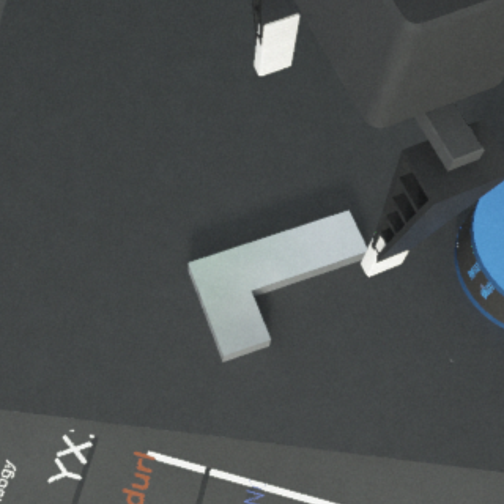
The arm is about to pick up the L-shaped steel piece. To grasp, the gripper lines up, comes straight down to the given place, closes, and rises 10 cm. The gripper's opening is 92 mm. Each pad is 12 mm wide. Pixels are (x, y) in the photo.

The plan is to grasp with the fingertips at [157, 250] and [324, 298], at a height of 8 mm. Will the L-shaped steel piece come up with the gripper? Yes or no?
Yes
